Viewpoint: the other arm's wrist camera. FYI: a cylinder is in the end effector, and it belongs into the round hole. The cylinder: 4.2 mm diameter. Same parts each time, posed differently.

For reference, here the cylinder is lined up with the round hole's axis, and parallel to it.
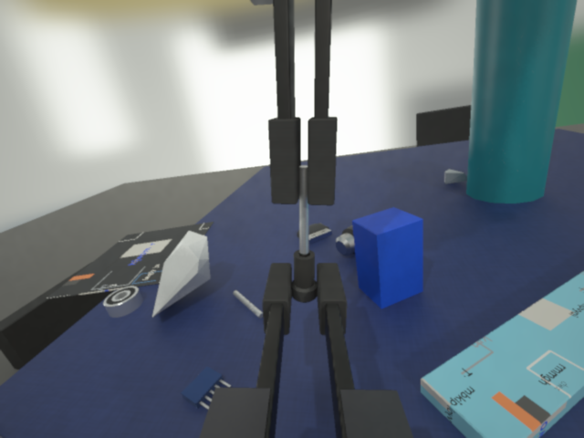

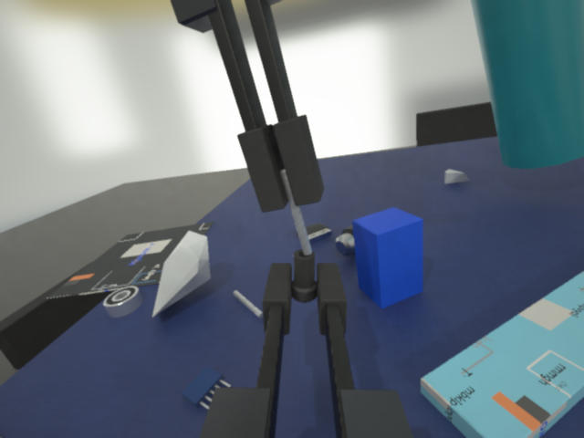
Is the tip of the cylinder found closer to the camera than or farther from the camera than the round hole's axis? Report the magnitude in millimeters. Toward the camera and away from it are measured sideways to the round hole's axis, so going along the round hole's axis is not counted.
0.2 mm closer

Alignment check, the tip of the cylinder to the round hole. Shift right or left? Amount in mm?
1.8 mm left

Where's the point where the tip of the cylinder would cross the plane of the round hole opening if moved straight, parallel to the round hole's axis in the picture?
(308, 254)

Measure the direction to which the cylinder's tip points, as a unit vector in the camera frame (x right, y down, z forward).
[0.26, 0.90, 0.34]

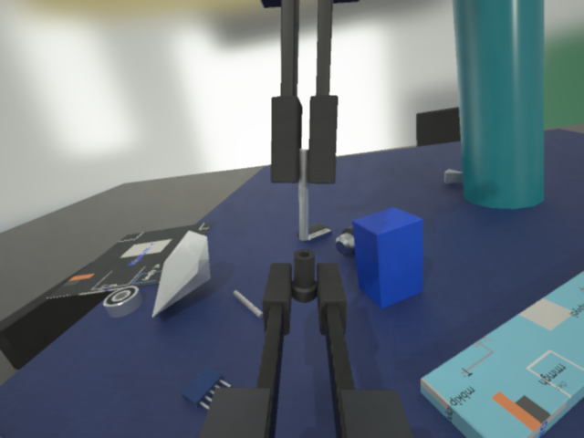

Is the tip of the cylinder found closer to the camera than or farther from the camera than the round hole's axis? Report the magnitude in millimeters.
0.1 mm closer

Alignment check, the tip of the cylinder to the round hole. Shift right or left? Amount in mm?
0.2 mm right

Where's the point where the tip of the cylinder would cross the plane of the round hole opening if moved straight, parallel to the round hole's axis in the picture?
(303, 254)

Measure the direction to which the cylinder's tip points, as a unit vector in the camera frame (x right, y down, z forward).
[0.01, 0.92, 0.38]
